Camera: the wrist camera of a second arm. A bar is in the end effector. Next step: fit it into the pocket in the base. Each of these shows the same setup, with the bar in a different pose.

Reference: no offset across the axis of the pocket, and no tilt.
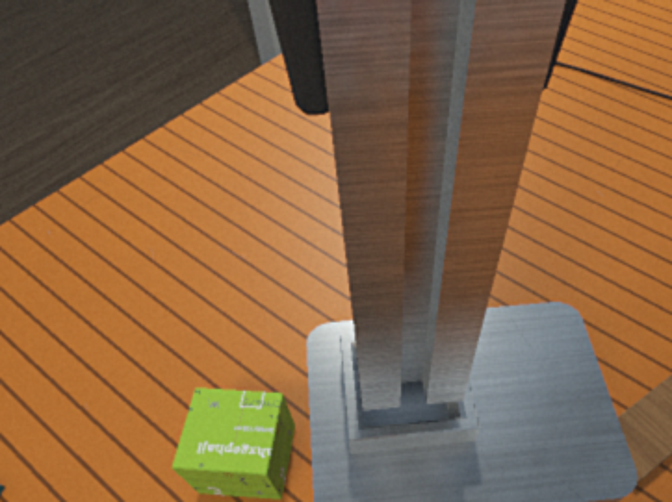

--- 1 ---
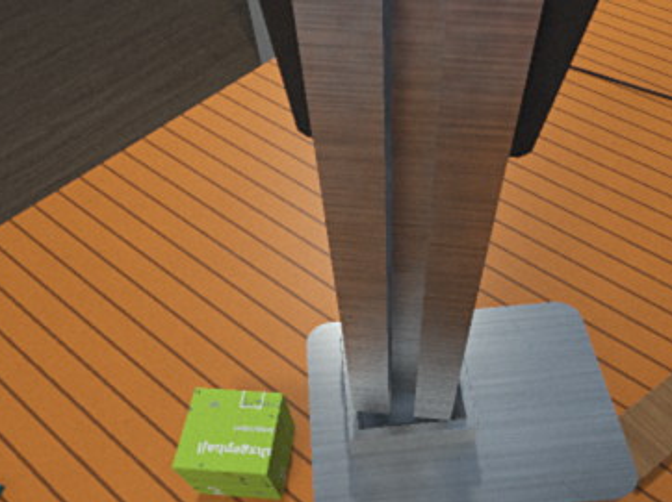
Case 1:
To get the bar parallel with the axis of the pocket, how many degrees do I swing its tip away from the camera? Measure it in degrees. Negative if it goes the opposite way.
0
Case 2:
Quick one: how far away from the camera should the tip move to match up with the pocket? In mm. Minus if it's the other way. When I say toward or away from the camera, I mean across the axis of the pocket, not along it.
0
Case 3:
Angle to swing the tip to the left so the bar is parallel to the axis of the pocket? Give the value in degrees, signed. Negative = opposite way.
0
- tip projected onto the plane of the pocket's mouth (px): (406, 378)

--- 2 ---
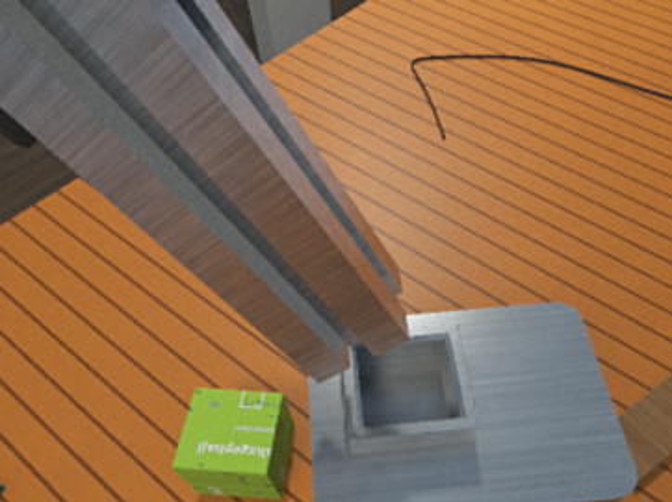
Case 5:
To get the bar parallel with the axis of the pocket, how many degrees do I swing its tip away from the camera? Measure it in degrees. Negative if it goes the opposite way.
6
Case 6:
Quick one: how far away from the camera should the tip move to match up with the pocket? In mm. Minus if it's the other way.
-6
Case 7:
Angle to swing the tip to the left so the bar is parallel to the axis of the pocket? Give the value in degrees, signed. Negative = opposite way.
30
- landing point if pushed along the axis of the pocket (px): (363, 365)

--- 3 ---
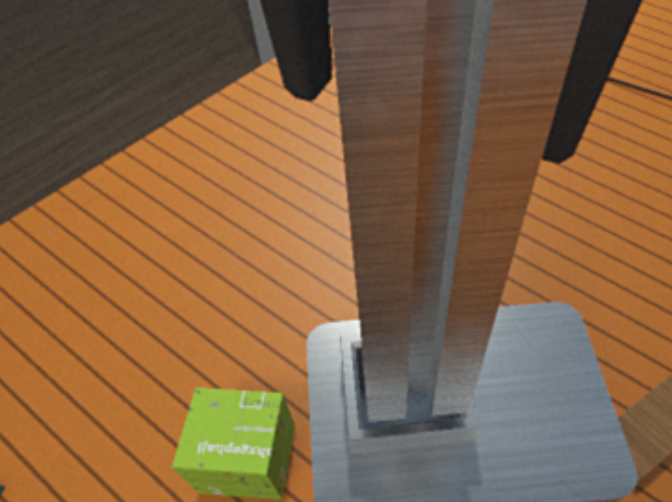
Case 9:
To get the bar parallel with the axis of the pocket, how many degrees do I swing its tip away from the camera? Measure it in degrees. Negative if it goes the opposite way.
0
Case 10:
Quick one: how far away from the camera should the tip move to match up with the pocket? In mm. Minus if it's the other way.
3
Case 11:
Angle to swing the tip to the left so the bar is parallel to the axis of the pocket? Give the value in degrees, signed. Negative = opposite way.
0
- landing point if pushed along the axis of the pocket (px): (411, 385)

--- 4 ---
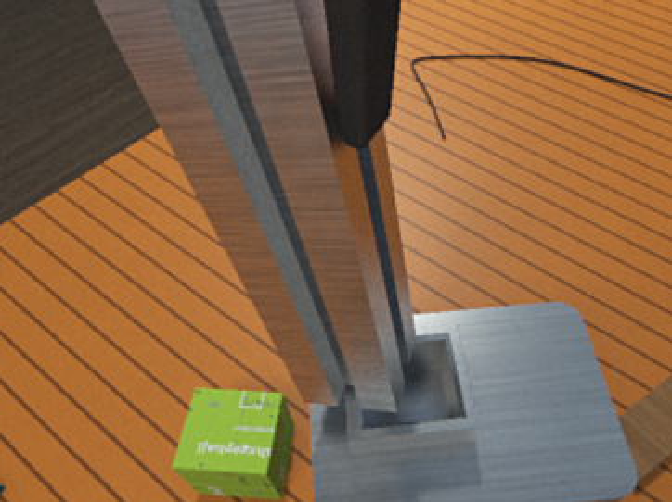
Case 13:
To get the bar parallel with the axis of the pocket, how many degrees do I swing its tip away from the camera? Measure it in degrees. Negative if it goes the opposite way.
5
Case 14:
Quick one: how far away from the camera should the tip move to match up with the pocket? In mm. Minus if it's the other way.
-2
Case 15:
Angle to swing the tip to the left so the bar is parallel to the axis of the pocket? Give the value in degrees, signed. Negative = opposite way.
8
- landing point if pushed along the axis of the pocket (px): (362, 375)

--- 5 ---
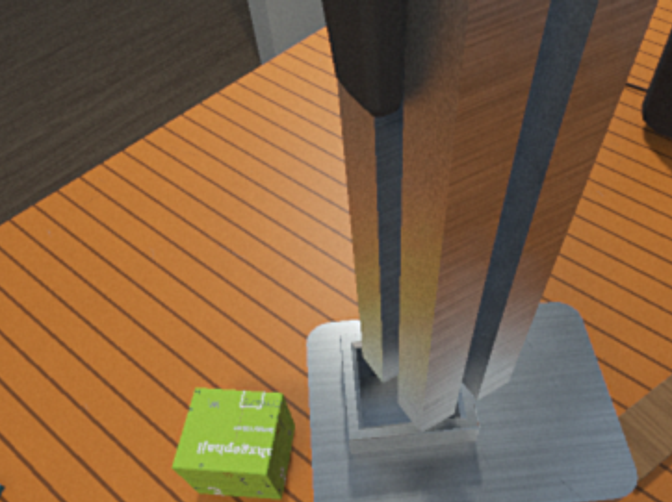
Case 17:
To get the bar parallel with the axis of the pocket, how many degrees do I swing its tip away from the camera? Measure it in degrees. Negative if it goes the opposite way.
0
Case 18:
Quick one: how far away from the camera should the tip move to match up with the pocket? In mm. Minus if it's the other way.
7
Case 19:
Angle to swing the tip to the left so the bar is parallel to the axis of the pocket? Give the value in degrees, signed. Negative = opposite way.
0
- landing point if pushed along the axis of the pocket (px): (430, 398)

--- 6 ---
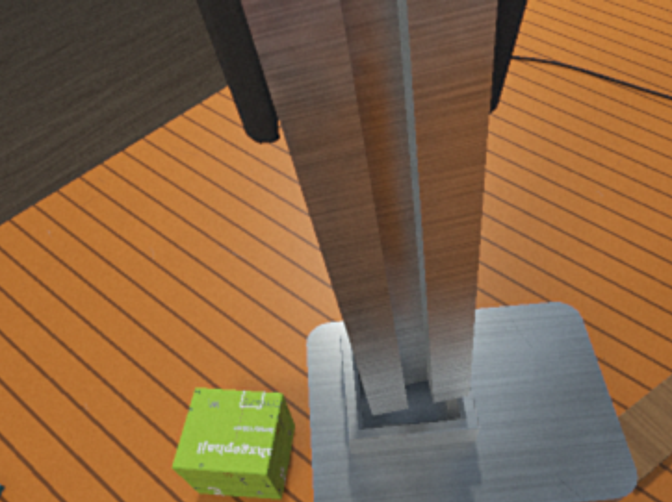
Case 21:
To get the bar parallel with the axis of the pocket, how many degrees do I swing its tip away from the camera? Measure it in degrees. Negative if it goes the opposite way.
-2
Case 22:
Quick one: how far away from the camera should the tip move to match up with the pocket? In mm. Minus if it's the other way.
-2
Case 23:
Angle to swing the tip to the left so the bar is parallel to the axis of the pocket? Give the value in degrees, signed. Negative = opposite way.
6
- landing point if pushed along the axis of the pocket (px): (411, 374)

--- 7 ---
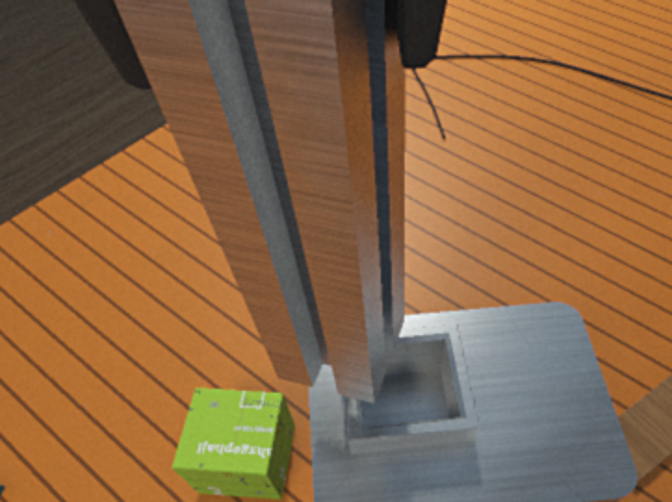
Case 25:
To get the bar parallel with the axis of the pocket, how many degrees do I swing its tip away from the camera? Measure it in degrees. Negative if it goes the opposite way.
-1
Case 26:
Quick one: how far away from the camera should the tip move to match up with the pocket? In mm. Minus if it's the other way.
-3
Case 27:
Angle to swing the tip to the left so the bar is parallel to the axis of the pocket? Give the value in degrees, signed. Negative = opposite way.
1
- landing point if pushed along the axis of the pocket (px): (346, 374)
